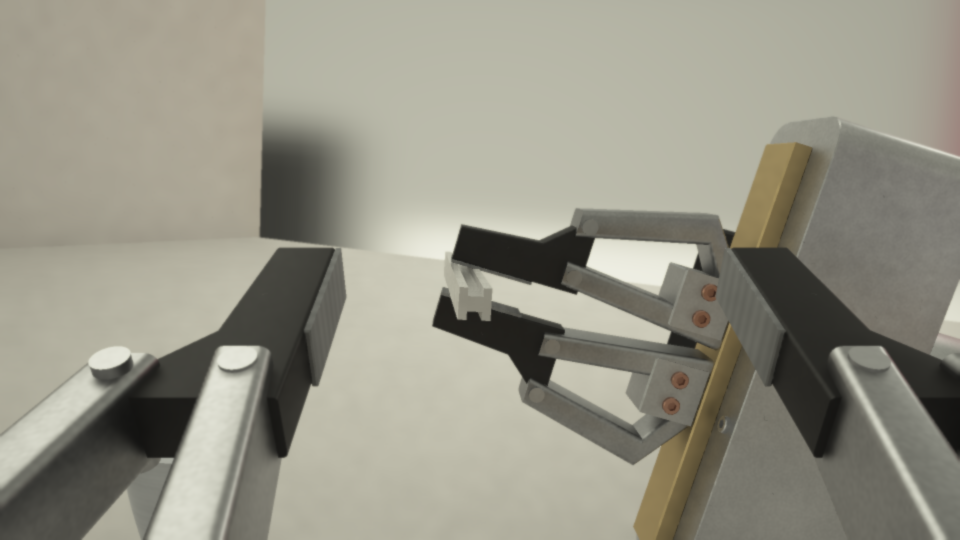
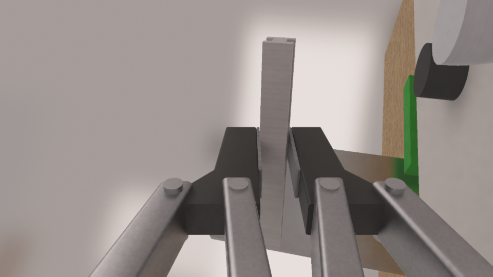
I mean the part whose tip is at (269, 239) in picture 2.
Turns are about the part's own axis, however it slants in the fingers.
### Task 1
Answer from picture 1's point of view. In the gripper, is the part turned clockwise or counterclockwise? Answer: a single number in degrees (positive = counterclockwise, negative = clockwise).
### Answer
13
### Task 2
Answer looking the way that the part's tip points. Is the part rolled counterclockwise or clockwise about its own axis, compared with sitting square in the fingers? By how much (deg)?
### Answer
Clockwise, 13°
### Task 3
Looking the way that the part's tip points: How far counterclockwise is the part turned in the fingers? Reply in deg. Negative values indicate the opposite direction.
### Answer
-13
